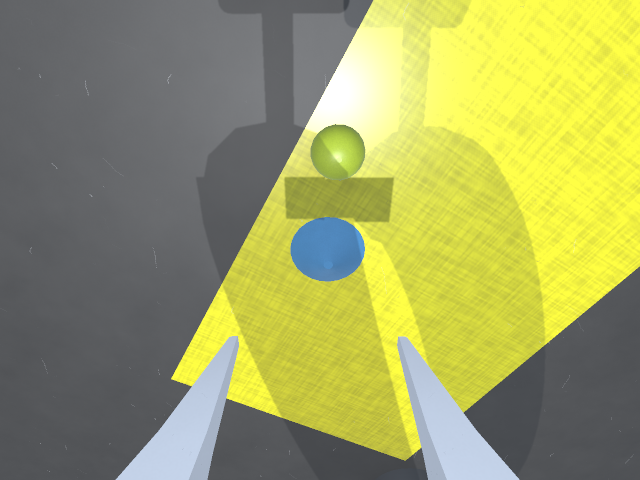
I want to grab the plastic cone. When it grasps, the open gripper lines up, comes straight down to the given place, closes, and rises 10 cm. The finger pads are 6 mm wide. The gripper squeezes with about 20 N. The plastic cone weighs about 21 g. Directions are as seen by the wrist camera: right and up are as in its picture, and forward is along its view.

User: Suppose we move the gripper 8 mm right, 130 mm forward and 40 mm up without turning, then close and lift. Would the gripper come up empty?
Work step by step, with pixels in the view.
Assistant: Open fingertips: [287, 242] and [370, 242]
Their height above the table: 5 mm
Way in: clear.
The fingers overlap it by 13 mm from their tips.
They meet a corner or a slope.
That's too steep for friction to hold.
Answer: Yes.

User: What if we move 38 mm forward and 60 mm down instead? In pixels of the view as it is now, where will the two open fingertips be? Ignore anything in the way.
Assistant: [255, 433] and [381, 433]

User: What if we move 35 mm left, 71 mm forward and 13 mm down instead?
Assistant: [209, 328] and [315, 328]

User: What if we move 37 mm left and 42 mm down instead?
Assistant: [149, 441] and [308, 440]

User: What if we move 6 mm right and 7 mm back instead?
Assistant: [250, 345] and [417, 345]
